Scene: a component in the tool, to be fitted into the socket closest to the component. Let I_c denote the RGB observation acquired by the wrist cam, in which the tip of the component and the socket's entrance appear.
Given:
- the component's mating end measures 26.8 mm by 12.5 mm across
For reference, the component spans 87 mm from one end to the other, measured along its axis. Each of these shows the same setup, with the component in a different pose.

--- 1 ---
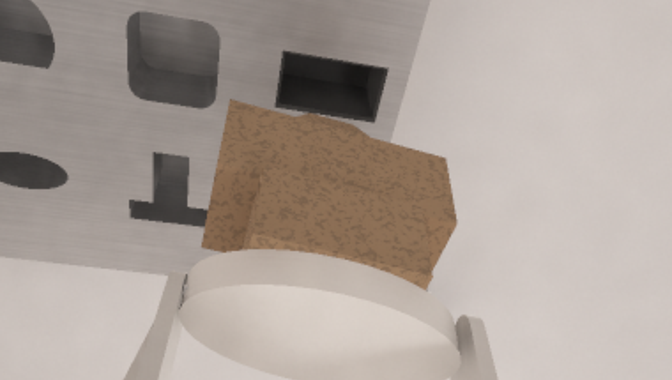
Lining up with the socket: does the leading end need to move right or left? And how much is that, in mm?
1.8 mm right
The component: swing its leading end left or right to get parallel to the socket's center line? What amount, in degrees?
3° left
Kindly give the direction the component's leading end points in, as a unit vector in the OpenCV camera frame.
[0.01, -0.71, 0.71]

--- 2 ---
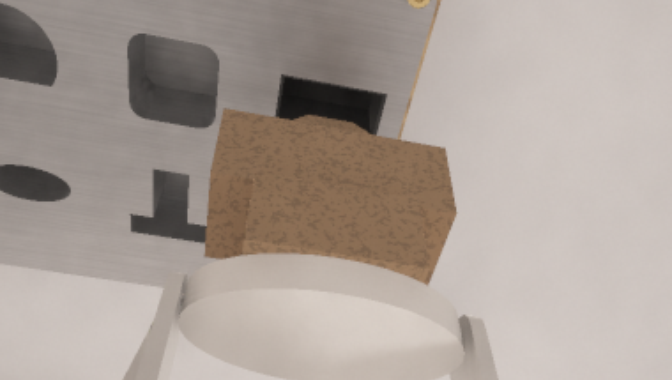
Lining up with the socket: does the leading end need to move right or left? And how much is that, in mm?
0.0 mm
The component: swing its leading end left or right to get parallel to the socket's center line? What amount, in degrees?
0°
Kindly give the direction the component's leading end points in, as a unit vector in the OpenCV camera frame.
[0.01, -0.71, 0.71]

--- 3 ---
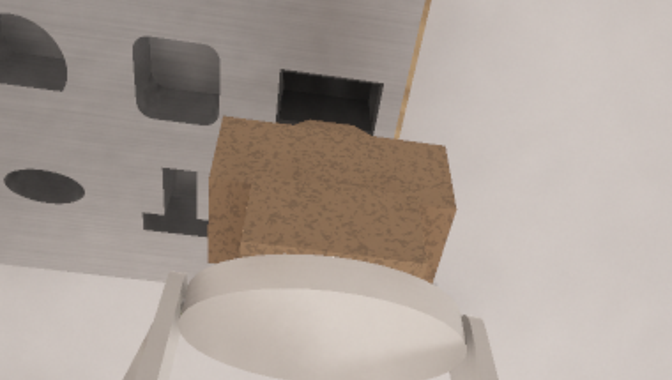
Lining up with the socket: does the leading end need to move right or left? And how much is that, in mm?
0.8 mm left
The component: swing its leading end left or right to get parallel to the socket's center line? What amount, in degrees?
0°
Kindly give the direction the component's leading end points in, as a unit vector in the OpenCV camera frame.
[0.02, -0.69, 0.72]

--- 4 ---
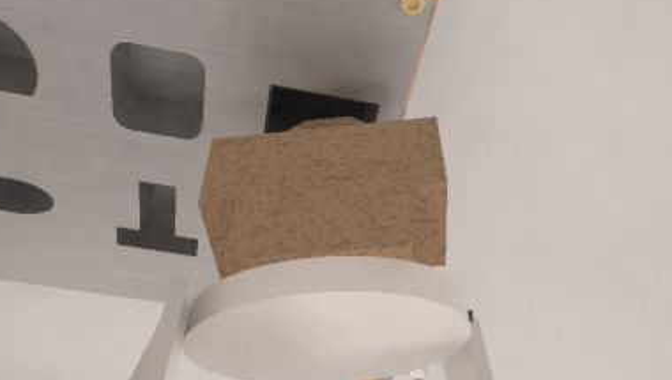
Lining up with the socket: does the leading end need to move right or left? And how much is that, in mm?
2.6 mm left
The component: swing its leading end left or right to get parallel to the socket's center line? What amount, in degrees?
0°
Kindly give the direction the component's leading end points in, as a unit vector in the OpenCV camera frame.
[0.01, -0.71, 0.71]
